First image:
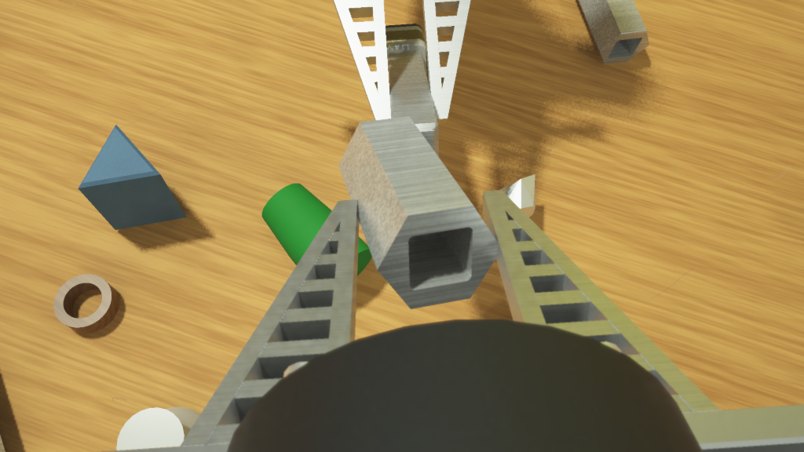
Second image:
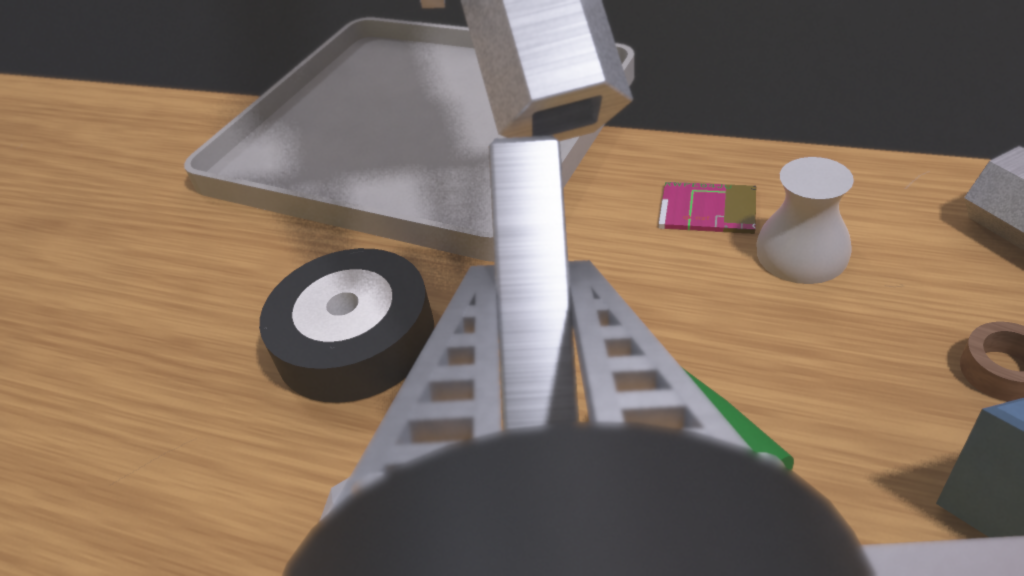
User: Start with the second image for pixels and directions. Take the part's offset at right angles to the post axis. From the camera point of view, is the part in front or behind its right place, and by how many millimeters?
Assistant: Behind, 0.6 mm
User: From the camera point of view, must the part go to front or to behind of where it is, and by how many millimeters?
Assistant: To front, 0.6 mm
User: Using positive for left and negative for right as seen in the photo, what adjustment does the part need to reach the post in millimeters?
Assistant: +8.2 mm
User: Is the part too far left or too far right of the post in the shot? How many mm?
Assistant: Right, 8.2 mm
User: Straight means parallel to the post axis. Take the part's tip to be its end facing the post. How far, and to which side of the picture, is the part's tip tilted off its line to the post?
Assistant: 12° to the right
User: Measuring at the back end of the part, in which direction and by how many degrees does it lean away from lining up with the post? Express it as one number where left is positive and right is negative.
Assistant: +12°
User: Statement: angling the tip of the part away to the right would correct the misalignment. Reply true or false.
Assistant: false
